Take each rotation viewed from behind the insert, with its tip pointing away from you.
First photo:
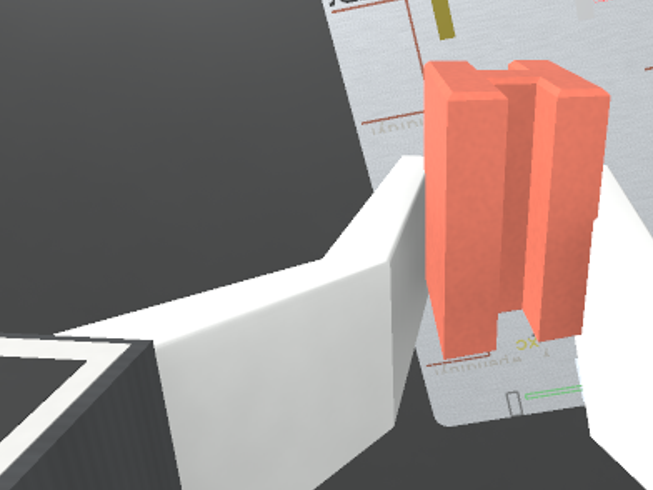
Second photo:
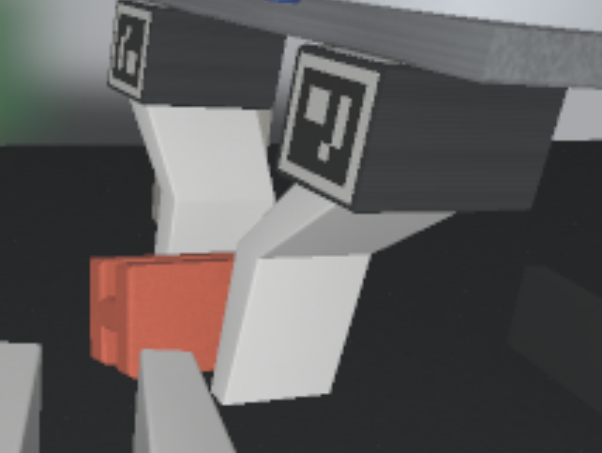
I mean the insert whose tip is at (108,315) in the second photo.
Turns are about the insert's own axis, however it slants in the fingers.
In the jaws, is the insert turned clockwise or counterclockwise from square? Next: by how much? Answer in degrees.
17° clockwise

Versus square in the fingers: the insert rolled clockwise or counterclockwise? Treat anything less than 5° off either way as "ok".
Clockwise
